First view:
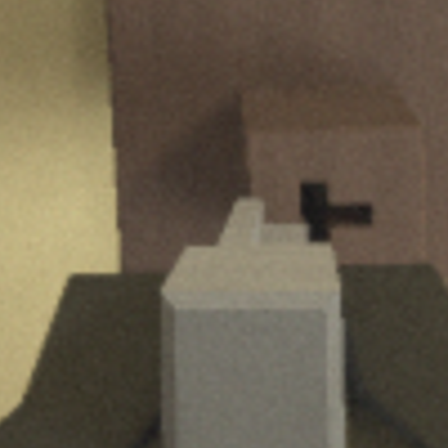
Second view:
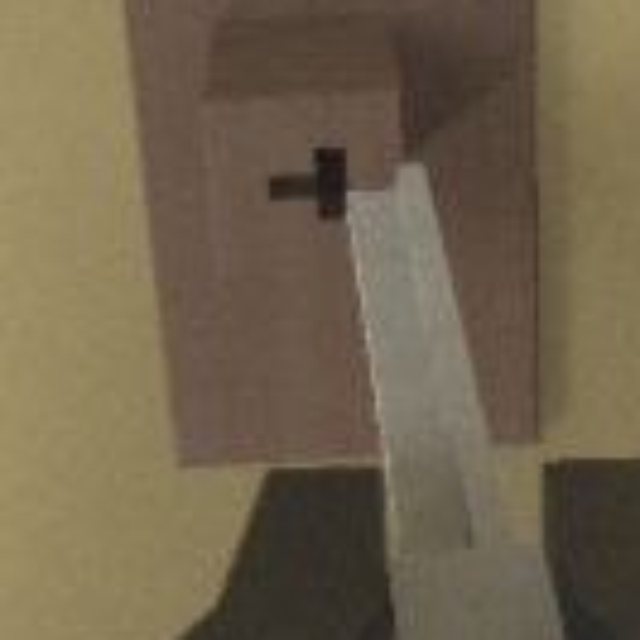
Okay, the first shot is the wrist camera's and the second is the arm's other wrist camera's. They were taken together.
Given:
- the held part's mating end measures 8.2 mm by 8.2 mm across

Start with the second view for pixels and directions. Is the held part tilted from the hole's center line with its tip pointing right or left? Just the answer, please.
Left
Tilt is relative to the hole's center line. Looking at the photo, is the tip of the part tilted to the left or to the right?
To the left.
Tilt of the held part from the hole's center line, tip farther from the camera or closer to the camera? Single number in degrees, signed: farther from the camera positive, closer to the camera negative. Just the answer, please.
-9.7
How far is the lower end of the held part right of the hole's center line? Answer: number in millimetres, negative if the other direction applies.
8.3
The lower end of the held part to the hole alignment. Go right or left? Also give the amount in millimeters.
8.3 mm left
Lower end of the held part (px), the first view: (271, 234)
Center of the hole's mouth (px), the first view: (336, 216)
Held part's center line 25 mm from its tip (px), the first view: (267, 262)
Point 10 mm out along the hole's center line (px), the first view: (343, 239)
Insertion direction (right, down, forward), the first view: [0.03, -0.08, 1.00]
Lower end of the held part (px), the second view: (384, 196)
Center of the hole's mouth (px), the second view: (308, 186)
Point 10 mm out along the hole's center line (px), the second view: (309, 223)
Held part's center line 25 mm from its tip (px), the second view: (412, 340)
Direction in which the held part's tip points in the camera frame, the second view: [-0.10, -0.51, 0.86]
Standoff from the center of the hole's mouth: 5.2 mm
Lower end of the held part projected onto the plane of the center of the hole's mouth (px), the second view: (382, 177)
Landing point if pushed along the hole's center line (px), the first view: (270, 222)
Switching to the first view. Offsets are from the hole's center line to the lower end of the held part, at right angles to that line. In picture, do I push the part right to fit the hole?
Yes
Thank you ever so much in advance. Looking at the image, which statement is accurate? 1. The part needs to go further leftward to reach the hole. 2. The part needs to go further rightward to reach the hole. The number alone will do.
2
